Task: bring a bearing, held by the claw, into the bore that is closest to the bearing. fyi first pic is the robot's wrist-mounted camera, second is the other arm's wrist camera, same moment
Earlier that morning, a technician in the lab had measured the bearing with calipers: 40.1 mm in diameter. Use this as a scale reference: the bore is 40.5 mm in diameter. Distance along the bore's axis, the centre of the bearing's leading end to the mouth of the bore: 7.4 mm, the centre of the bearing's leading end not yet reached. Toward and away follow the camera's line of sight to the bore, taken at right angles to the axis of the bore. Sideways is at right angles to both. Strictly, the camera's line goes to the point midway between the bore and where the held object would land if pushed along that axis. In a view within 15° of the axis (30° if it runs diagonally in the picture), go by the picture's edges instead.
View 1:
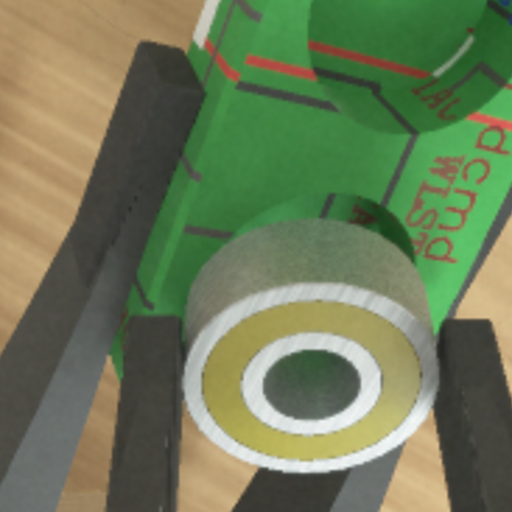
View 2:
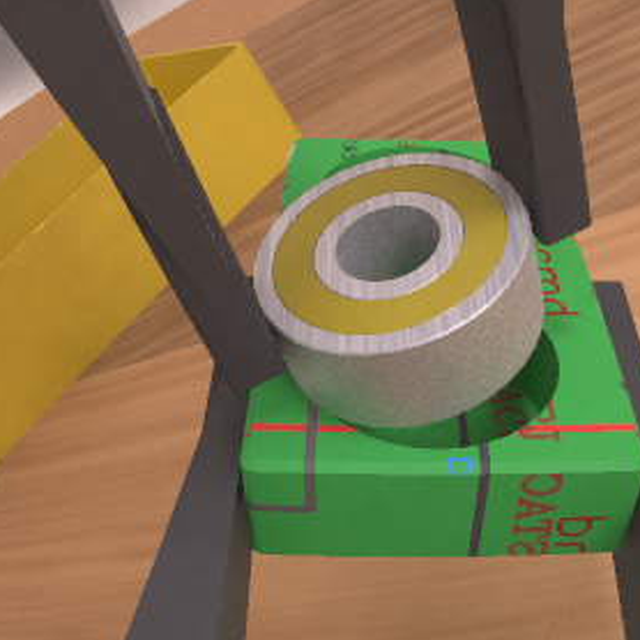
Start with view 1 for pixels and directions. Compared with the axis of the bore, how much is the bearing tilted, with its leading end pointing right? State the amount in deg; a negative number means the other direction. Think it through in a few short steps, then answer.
Leading end at (307, 318)
10 mm back along its center line: (310, 358)
If it were straight, that would be at (329, 354)
The difference has a component of 18.7 px left
At about 6.33 px/mm, that's 18.7 / 6.33 = 3.0 mm
Its back end leans asin(3.0 / 10) = 17° that way, so its leading end points right
Answer: 17

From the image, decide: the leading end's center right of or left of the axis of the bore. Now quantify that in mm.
2.2 mm left

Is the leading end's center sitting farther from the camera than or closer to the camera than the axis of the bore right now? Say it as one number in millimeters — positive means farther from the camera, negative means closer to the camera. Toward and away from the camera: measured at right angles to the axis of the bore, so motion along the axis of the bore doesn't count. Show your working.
View 1: leading end at (307, 318), bore at (308, 296)
View 2: leading end at (412, 319), bore at (431, 356)
Let g be the gap along the axis, d the offset away from view 1's camera, and s the offset to the right in view 1
s ≈ -2.2 mm
In view 1 it looks 3.0 mm out along the axis: 0.65 g + 0.76 d + 0.01 s = 3.0
In view 2 it looks 5.5 mm out along the axis: 0.77 g - 0.38 d + 0.51 s = 5.5
Solving: g = 7.4 mm, d = -2.4 mm
Answer: -2.4

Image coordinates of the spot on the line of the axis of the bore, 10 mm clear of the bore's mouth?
(329, 329)

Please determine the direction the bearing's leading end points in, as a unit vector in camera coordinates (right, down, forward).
[0.00, -0.62, 0.79]

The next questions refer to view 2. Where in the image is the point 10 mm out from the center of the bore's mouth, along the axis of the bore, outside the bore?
(435, 305)

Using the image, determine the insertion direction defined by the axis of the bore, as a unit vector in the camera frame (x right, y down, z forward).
[-0.02, 0.83, 0.56]

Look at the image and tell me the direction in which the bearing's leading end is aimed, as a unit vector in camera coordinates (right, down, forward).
[0.24, 0.70, 0.67]

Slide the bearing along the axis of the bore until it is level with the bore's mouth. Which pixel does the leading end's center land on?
(411, 356)

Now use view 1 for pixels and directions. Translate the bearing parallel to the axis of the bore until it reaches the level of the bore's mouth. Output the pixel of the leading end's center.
(292, 293)
